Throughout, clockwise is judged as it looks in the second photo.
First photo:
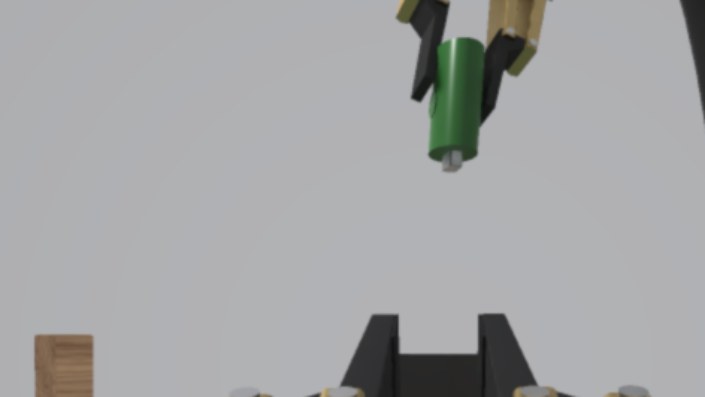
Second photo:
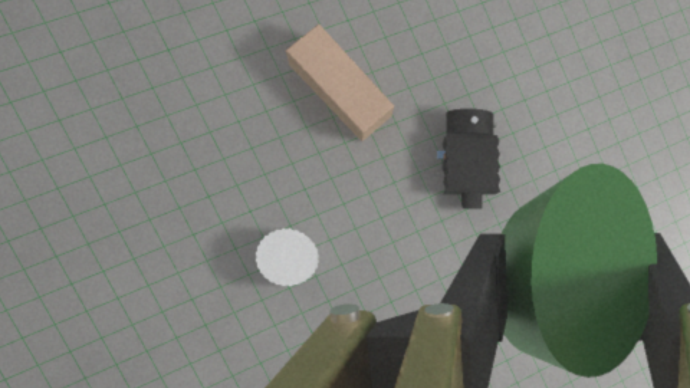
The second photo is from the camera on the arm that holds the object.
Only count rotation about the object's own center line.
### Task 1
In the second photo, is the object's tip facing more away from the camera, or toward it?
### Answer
Away
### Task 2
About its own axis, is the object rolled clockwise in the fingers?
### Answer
Yes
